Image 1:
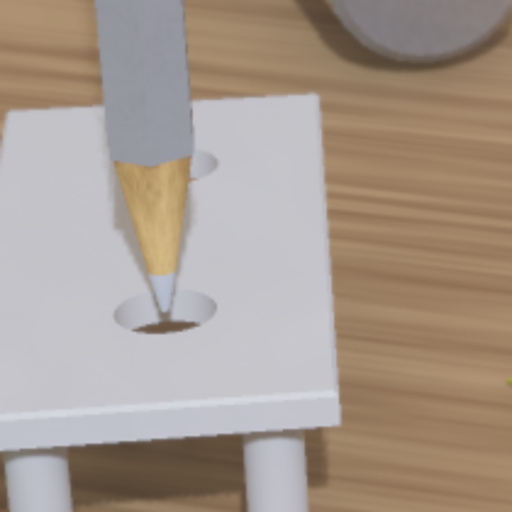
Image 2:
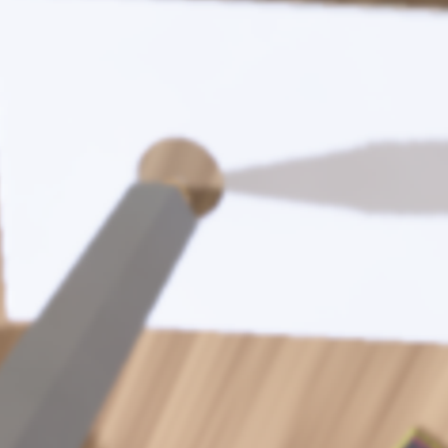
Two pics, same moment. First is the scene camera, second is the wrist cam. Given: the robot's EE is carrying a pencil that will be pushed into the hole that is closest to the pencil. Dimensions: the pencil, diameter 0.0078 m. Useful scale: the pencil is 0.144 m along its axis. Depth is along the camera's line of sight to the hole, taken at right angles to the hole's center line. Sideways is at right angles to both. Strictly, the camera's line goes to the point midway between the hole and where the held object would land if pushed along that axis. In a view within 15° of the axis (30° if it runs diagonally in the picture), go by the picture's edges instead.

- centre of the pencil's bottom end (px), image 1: [165, 309]
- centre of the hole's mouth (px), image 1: [165, 311]
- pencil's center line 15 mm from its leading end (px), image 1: [151, 146]
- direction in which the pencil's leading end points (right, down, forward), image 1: [-0.01, 0.92, 0.39]
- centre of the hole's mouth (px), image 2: [179, 182]
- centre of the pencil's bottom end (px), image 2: [179, 183]
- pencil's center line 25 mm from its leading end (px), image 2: [136, 252]
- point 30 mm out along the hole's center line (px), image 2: [126, 268]
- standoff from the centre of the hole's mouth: 0.2 mm
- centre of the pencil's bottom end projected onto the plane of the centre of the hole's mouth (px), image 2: [179, 182]
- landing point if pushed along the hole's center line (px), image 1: [165, 311]
